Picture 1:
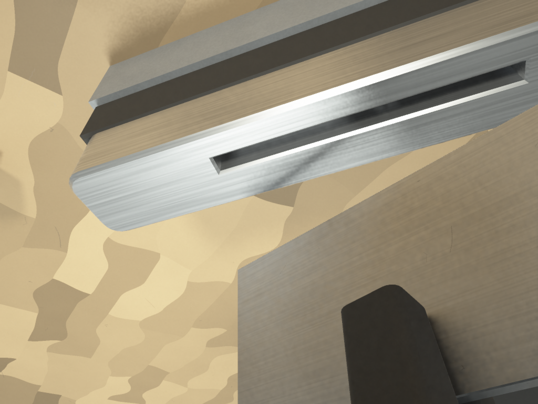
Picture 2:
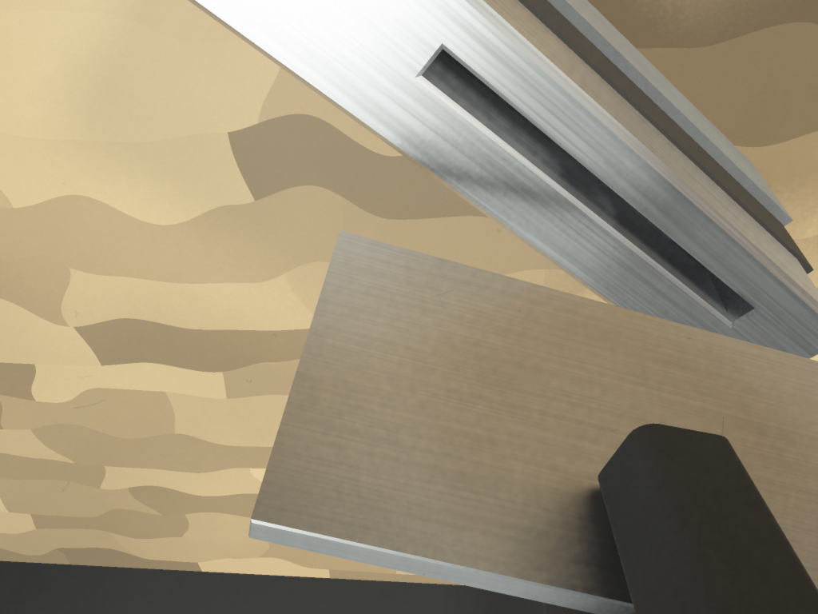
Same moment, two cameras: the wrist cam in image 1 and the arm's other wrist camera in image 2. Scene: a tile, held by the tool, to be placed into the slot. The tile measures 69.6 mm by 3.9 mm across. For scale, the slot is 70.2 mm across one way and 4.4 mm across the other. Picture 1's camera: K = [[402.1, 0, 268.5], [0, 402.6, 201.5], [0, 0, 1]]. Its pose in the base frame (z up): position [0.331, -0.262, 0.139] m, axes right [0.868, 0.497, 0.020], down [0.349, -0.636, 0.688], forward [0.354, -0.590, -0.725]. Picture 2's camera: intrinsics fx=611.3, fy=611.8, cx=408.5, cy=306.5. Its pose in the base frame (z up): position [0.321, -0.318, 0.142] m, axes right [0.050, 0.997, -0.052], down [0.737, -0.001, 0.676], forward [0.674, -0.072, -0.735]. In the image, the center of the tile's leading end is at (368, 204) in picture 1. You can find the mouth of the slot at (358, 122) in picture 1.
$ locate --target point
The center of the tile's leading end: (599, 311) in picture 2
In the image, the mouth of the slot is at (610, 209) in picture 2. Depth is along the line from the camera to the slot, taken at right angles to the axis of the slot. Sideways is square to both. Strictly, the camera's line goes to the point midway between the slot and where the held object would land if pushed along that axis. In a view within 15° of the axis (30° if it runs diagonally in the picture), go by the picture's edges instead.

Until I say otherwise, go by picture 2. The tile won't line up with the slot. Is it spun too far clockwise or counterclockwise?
It's spun 23° too far counterclockwise.
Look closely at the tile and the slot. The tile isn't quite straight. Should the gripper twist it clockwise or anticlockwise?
clockwise
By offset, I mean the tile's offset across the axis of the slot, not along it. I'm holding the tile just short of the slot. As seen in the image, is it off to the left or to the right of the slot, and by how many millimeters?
To the left, 5.3 mm
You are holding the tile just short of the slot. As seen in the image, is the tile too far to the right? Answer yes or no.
No
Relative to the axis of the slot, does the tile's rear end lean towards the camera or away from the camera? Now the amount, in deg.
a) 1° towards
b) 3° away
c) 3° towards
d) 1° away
b
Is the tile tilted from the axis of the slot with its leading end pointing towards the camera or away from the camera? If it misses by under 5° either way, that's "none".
none
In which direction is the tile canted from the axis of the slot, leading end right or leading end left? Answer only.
right
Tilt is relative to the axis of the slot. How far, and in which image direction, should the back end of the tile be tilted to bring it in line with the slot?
6° to the right
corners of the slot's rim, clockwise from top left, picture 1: (212, 159), (527, 62), (525, 81), (220, 172)
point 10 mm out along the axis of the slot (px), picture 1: (367, 149)
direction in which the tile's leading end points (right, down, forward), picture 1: [-0.05, -0.76, 0.65]
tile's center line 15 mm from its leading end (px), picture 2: (610, 409)
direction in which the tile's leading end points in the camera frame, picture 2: [0.12, -0.73, 0.67]
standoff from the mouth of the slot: 21.0 mm
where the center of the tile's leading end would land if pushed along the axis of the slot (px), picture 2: (575, 219)
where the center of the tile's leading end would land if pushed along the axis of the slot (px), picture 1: (350, 142)
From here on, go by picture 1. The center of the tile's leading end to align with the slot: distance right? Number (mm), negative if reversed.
2.9
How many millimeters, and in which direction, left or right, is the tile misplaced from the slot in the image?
2.9 mm, left
